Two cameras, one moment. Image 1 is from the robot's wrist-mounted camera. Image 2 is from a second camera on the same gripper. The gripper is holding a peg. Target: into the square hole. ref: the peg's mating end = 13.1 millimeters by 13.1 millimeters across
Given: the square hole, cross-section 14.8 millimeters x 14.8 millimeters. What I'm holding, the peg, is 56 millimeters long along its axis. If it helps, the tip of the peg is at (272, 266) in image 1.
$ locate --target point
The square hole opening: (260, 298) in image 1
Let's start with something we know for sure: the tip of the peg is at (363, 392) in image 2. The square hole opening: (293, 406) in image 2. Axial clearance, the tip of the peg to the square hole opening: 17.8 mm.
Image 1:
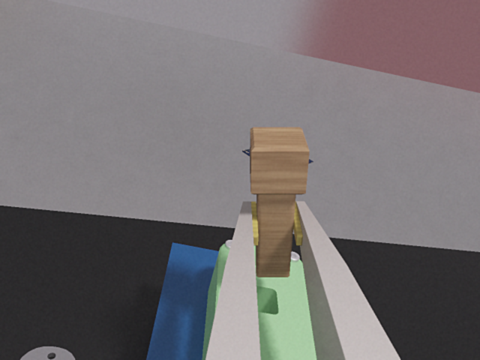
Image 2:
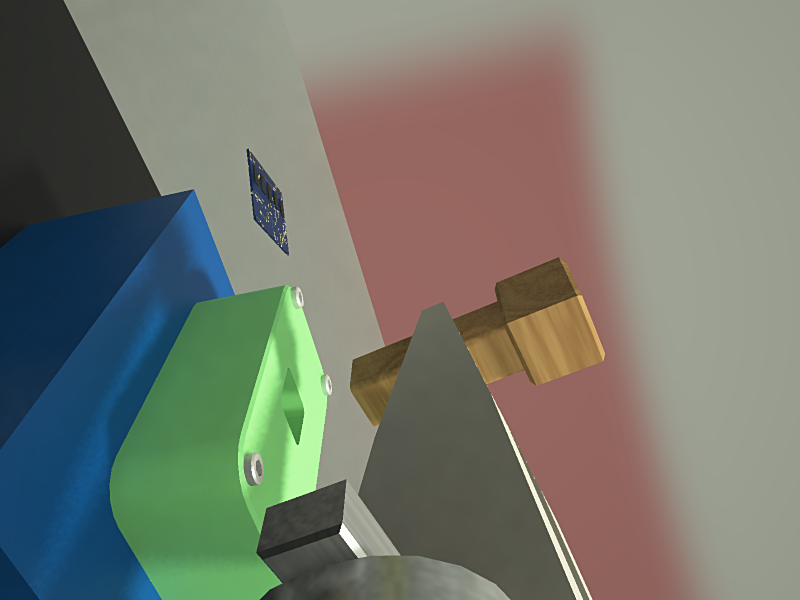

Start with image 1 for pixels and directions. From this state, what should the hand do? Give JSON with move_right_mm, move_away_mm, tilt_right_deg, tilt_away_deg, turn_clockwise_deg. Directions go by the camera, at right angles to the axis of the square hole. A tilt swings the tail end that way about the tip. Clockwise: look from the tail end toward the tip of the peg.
{"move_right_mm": 0.1, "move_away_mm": -0.3, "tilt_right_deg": 13, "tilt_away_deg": 5, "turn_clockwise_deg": 0}
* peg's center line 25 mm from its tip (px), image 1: (274, 213)
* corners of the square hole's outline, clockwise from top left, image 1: (243, 283), (276, 289), (279, 315), (243, 309)
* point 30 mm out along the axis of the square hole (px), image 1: (280, 242)
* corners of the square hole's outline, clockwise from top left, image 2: (288, 364), (305, 410), (298, 449), (279, 401)
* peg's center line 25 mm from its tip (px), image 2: (458, 355)
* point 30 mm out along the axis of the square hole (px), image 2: (413, 384)
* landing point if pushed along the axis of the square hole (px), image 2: (293, 405)
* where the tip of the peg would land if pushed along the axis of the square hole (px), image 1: (260, 298)
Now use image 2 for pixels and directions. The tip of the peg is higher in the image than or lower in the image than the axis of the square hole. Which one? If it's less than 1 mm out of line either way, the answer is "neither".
neither
